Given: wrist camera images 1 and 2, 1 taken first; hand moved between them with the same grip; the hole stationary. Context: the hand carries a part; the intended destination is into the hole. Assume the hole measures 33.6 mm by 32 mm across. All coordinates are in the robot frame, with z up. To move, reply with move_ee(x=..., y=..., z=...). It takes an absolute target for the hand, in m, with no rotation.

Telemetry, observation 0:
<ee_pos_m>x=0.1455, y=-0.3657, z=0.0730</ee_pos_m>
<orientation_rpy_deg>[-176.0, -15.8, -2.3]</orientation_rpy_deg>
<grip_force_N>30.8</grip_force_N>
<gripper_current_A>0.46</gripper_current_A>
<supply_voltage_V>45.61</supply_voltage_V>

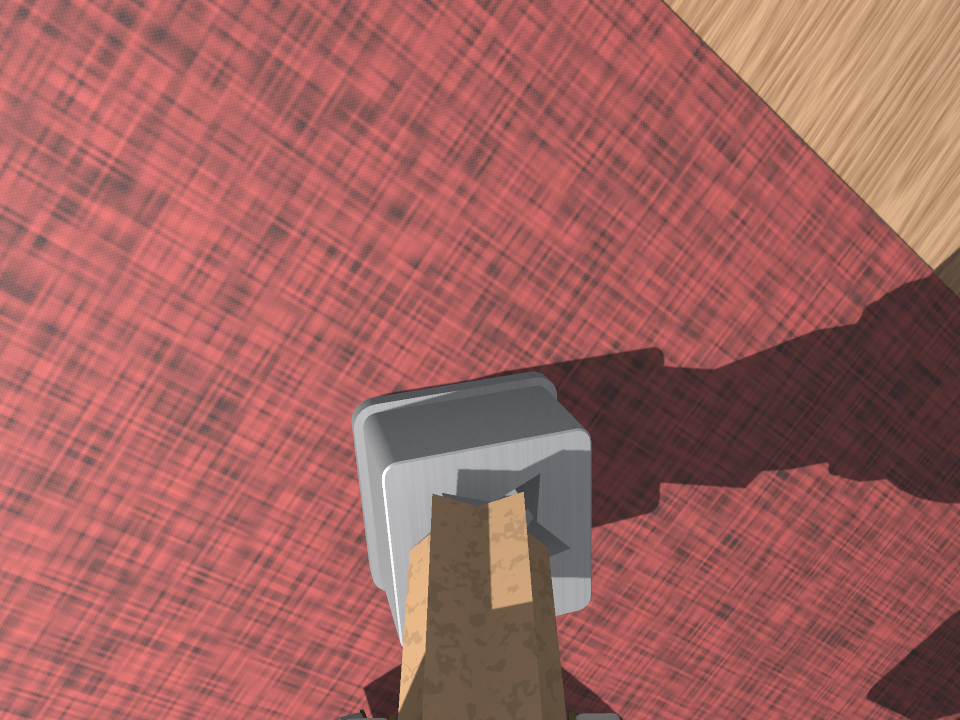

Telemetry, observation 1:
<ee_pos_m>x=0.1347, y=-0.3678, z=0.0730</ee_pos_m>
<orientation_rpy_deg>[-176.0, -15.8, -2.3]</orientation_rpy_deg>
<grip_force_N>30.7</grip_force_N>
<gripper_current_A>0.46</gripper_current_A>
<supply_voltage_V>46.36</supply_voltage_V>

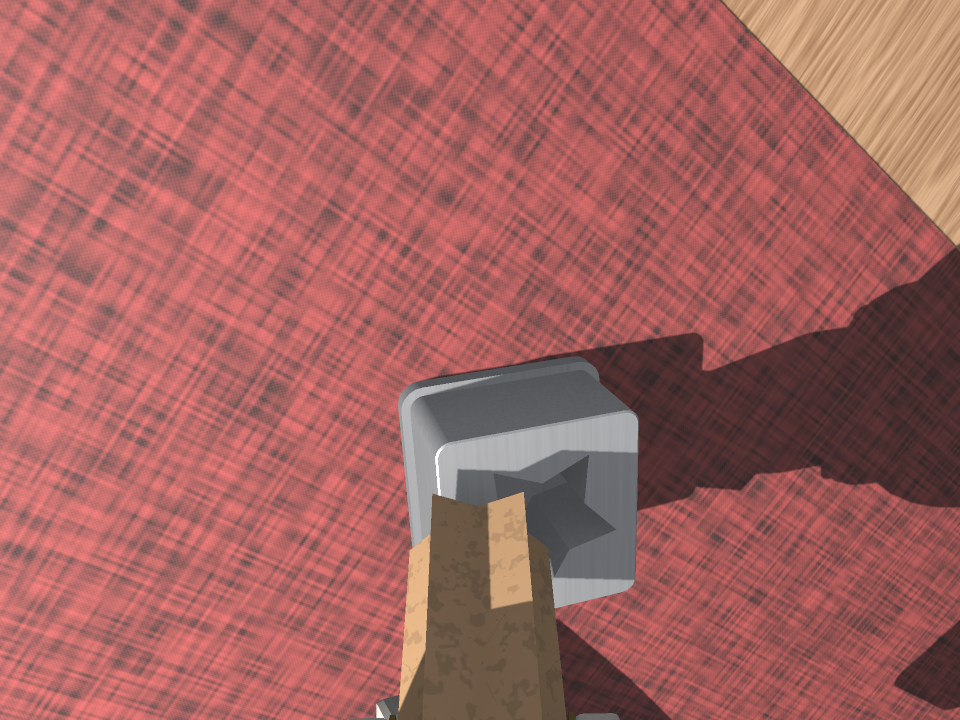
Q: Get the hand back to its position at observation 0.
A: move_ee(x=0.1455, y=-0.3657, z=0.0730)
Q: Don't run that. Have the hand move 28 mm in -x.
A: move_ee(x=0.1067, y=-0.3678, z=0.0730)
